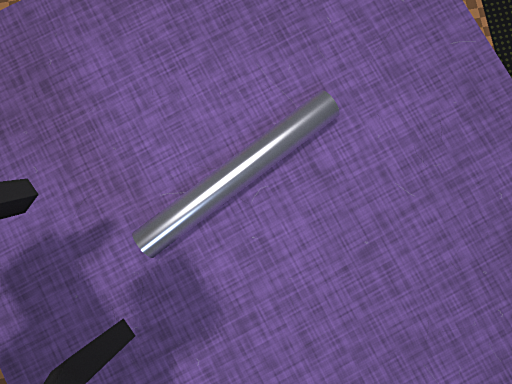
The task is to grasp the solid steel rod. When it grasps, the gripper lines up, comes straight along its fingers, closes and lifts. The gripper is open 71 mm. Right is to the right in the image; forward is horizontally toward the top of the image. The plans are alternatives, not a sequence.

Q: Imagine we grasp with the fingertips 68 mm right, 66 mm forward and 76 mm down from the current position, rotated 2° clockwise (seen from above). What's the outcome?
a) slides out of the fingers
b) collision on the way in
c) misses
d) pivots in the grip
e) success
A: e

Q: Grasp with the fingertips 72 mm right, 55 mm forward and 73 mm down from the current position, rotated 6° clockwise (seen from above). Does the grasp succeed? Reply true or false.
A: true

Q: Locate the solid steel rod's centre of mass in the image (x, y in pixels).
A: (238, 172)

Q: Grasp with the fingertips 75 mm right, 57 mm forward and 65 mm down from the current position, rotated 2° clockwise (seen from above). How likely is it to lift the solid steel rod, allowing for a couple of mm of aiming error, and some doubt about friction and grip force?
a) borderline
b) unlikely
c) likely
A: a

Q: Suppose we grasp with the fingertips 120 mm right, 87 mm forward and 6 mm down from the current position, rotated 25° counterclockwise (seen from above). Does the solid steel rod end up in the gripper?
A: No

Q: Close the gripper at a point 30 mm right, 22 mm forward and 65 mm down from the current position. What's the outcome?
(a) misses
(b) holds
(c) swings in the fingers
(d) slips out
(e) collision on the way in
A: d

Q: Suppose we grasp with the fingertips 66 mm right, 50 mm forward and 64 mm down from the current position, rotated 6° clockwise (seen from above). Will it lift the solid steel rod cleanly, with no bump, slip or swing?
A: No

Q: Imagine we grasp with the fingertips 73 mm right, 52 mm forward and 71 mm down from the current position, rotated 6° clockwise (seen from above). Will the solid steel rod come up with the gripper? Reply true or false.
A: true

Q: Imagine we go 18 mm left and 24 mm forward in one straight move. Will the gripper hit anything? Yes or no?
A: No

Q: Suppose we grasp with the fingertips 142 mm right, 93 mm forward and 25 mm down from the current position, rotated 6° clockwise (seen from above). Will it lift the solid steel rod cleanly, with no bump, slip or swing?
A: No

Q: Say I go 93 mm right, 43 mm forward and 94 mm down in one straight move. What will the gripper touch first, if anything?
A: The table

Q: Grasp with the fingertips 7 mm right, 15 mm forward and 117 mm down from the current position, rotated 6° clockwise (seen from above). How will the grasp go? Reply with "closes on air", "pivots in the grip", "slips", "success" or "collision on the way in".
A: collision on the way in

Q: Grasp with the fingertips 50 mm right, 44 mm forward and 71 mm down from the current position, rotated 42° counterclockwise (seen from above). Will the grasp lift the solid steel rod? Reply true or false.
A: false
